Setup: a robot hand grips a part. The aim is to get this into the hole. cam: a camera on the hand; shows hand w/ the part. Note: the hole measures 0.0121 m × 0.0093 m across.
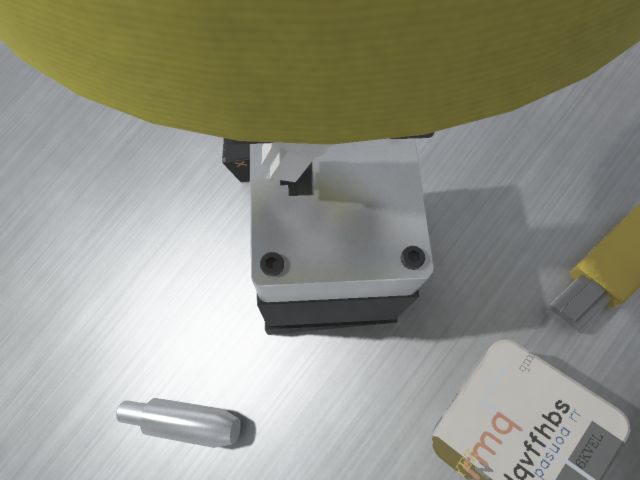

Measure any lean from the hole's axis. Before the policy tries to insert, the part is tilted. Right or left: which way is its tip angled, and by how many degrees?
Left, 19 degrees
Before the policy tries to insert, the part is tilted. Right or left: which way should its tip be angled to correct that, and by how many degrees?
Right, 19 degrees
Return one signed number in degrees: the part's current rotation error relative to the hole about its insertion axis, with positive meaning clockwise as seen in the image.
3
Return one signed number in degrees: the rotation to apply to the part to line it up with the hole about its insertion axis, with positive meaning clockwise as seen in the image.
-3
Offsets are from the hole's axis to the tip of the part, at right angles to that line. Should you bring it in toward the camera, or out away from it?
Out away from it
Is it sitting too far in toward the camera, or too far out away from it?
Too far in toward the camera
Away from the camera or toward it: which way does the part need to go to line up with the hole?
away
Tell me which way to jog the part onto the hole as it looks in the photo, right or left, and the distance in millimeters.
Right, 4.4 millimeters
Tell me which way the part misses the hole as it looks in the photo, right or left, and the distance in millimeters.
Left, 4.4 millimeters
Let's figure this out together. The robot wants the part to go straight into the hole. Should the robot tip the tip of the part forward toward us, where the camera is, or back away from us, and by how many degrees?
Forward toward us, 3 degrees.
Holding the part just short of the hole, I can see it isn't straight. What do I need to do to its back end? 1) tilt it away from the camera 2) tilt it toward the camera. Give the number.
1
